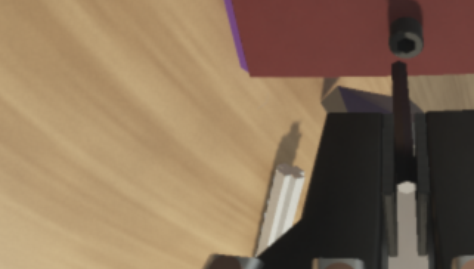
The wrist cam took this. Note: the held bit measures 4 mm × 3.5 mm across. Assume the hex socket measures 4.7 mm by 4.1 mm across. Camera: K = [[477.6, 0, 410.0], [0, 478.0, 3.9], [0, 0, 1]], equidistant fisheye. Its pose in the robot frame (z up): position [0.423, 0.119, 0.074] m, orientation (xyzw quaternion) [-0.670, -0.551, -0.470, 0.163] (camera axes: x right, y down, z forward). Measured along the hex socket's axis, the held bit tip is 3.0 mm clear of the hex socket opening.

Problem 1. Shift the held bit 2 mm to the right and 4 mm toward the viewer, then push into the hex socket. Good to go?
Yes. It's already straight, so go ahead.
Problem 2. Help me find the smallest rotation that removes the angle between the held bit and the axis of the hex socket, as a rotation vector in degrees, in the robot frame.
[2, 0, 0]
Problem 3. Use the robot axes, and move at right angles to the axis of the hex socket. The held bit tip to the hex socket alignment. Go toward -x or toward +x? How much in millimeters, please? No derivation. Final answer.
4 mm -x
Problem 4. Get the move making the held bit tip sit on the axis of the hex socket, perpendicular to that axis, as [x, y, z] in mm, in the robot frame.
[-3.7, 0.7, 1.4]
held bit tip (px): [398, 66]
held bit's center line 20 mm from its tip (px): [402, 130]
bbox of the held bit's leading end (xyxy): [390, 60, 406, 73]
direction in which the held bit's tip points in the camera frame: [-0.06, -0.51, 0.86]
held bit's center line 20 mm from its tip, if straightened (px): [399, 130]
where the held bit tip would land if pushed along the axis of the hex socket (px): [398, 58]
